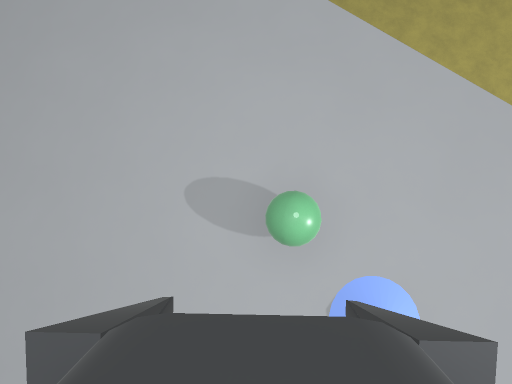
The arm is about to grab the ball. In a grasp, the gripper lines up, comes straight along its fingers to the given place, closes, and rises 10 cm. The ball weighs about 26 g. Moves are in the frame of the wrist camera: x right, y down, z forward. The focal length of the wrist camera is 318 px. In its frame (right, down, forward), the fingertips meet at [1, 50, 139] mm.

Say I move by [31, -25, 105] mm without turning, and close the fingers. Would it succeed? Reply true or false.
true

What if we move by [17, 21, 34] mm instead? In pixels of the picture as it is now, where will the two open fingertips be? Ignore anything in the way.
[221, 320] and [359, 323]

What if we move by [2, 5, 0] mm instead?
[178, 314] and [350, 318]

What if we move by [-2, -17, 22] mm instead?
[180, 254] and [328, 257]

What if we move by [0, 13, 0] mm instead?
[173, 334] and [345, 337]
